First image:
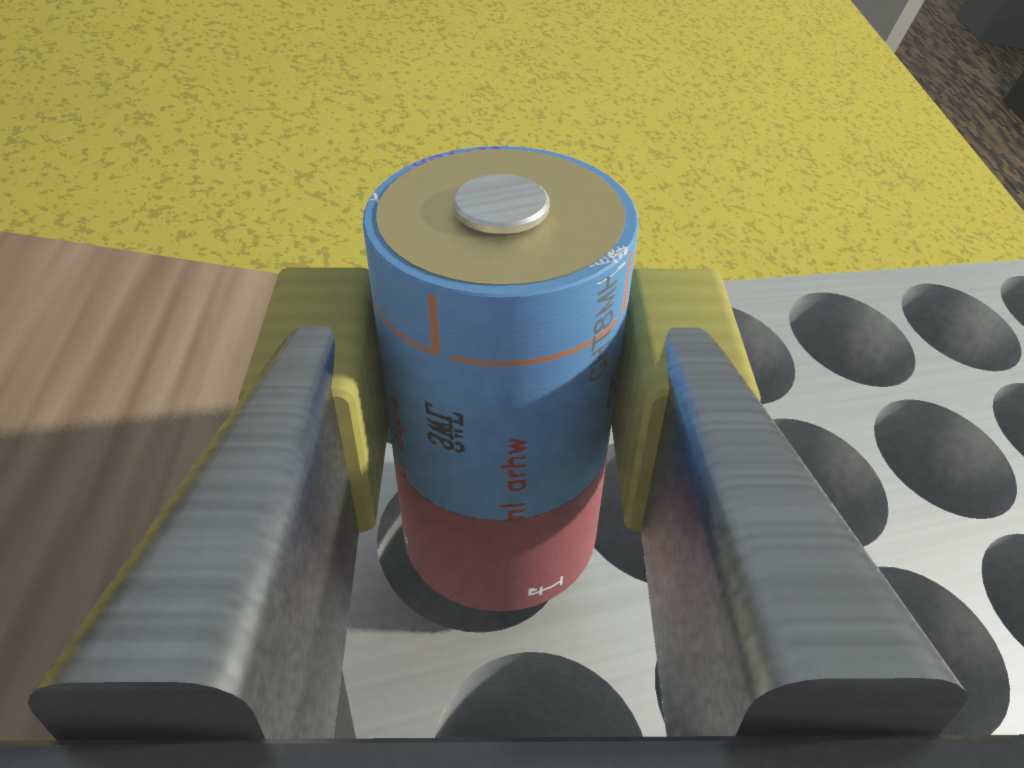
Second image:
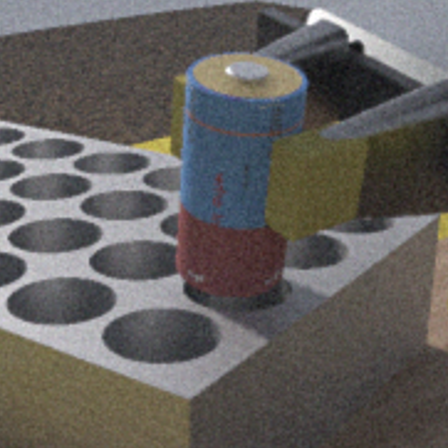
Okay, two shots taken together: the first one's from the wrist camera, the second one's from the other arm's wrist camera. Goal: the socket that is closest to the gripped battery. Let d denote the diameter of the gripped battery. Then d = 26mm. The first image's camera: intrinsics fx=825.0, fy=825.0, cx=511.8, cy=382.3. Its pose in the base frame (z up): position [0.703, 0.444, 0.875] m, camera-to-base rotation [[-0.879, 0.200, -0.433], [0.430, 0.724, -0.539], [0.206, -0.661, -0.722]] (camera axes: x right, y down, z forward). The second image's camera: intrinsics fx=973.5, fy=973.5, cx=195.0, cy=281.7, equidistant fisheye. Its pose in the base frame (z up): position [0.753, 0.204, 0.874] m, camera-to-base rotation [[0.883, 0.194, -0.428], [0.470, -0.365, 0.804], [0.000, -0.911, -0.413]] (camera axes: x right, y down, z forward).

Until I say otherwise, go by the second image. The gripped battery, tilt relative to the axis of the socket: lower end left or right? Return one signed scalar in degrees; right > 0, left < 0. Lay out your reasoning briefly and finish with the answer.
Lower end at (229, 266)
50 mm back along its center line: (247, 75)
If it were straight, that would be at (232, 61)
The difference has a component of 15.3 px right
At about 4.58 px/mm, that's 15.3 / 4.58 = 3.3 mm
Its rear end leans asin(3.3 / 50) = 4° that way, so its lower end points left
Answer: -4
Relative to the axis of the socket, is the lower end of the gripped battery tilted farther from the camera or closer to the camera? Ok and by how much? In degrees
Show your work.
If it were straight, the gripped battery would be seen about 67° from end-on
It's seen about 55° from end-on
Its rear end leans 67 - 55 = 12° closer to the camera, so its lower end points farther from the camera
Answer: Farther, 12 degrees
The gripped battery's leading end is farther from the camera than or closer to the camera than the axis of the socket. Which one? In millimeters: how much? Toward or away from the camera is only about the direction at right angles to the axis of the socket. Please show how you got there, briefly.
The second image: lower end at (229, 266), socket at (237, 287)
The first image: lower end at (500, 527), socket at (472, 543)
Let g be the gap along the axis, d the offset away from the second image's camera, and s the offset to the right in the second image
s ≈ -1.9 mm
In the second image it looks 5.1 mm out along the axis: 0.91 g + 0.42 d = 5.1
In the first image it looks 3.0 mm across the axis (right is positive): 0.91 d - 0.41 s = 3.0
Solving: g = 4.5 mm, d = 2.4 mm
Answer: Farther, 2.4 mm
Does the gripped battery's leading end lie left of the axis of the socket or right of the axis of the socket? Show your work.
Lower end at (229, 266), socket at (237, 287)
Gap along the axis ≈ 4.5 mm
Pushed straight in, it lands at (229, 283)
Its miss has a component of 8.1 px left
Scale that way ≈ 4.14 px/mm
Offset = 8.1 / 4.14 = 2.0 mm
Answer: Left
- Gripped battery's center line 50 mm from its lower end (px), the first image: (500, 209)
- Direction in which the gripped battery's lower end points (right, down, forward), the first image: [-0.01, 0.72, 0.69]
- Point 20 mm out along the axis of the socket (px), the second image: (238, 209)
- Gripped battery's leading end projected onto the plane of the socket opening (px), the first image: (493, 545)
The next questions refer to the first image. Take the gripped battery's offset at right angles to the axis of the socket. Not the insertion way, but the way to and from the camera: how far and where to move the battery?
0.9 mm closer to the camera
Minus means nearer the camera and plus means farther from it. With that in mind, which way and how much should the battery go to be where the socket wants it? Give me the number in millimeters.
-0.9 mm
